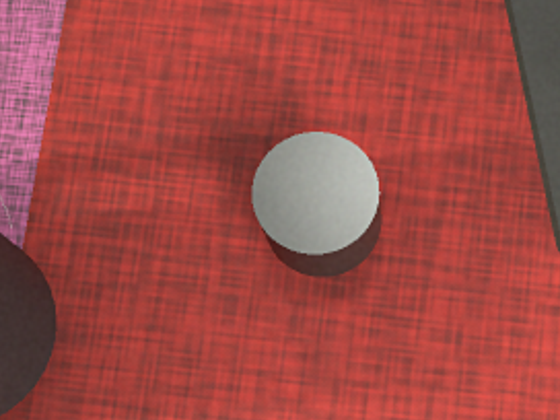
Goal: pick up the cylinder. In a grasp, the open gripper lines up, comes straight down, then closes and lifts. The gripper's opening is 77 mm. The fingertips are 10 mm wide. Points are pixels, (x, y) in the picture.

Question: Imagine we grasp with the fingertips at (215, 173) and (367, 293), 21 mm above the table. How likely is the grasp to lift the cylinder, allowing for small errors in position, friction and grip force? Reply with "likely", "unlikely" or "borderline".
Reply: borderline
